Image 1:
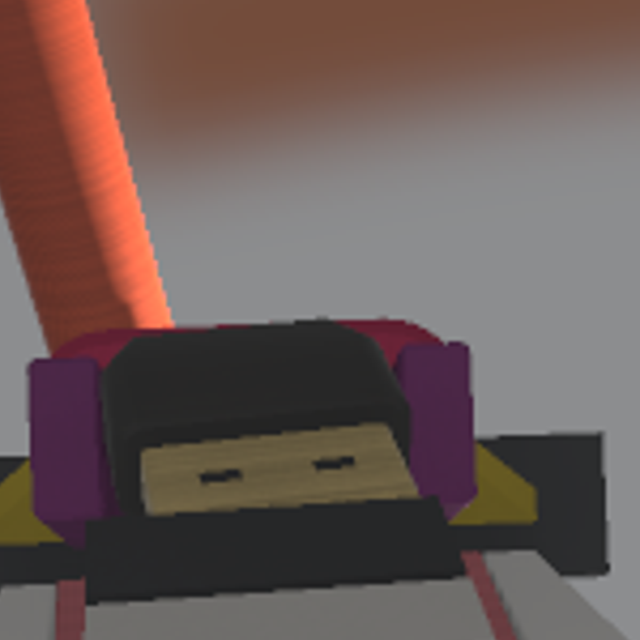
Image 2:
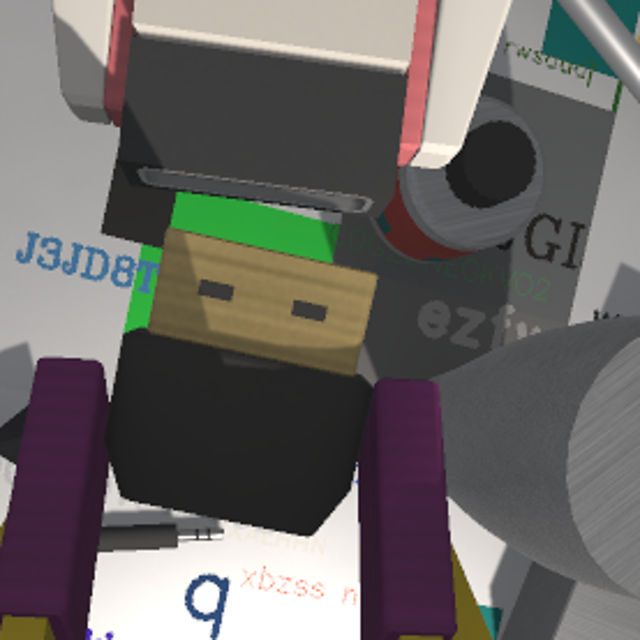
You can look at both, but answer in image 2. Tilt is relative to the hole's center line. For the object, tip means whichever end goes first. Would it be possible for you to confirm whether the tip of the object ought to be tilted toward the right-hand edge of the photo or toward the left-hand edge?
It ought to be tilted toward the left-hand edge.

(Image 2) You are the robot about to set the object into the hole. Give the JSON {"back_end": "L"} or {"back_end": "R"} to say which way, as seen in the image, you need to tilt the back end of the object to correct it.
{"back_end": "R"}

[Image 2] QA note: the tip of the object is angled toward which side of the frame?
Right

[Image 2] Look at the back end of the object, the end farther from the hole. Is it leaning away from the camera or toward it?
Away

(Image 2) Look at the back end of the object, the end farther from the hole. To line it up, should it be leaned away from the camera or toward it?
Toward it

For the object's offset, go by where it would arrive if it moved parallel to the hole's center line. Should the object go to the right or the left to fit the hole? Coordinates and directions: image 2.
It should go to the left.
